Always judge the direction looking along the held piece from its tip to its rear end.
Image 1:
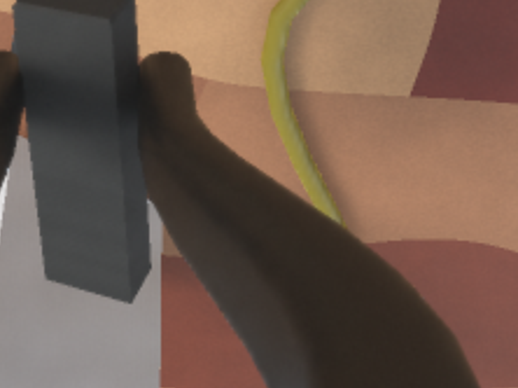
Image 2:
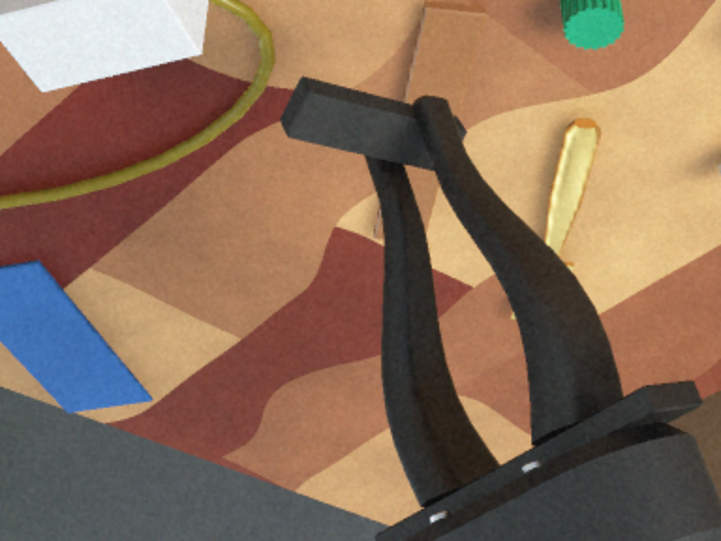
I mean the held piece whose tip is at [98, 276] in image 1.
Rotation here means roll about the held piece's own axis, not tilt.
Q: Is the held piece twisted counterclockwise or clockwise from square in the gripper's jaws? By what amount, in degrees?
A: 23.2° counterclockwise
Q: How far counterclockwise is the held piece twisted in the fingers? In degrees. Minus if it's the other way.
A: 23.2
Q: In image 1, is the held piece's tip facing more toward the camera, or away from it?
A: away
